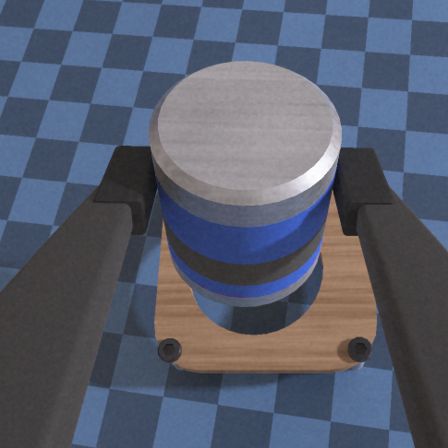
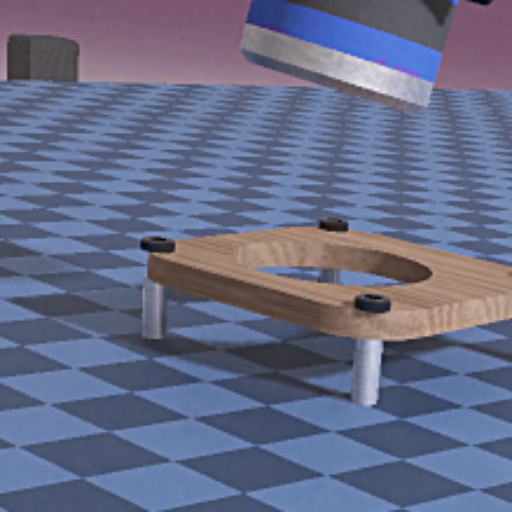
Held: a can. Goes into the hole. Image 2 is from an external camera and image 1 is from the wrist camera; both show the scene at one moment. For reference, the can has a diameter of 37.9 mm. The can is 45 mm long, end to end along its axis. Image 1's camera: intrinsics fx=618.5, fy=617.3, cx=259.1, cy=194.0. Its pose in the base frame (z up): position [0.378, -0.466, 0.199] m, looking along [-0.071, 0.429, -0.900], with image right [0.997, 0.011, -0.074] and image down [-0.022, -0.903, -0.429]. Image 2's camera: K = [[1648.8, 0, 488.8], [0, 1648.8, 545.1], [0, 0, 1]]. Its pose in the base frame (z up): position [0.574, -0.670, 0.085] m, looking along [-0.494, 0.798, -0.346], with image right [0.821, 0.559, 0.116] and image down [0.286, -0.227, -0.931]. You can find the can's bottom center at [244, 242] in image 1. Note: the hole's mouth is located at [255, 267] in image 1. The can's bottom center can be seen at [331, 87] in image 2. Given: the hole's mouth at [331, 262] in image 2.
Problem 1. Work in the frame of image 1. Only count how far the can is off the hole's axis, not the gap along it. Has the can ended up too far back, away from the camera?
No

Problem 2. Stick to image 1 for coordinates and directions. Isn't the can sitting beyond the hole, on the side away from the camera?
No

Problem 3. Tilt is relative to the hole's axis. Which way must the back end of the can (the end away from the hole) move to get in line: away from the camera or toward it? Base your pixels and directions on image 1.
Toward it

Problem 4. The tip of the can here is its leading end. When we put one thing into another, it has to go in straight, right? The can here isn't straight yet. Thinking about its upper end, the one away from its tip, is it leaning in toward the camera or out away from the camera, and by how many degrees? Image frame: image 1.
Out away from the camera, 9 degrees.

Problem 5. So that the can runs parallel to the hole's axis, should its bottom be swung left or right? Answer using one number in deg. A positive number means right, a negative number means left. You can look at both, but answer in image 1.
+8
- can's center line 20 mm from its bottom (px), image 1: [245, 195]
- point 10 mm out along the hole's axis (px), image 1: [252, 256]
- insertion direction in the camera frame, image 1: [0.07, 0.43, 0.90]
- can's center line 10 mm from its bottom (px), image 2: [345, 37]
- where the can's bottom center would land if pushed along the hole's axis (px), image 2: [316, 265]
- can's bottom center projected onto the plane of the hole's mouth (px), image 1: [255, 283]
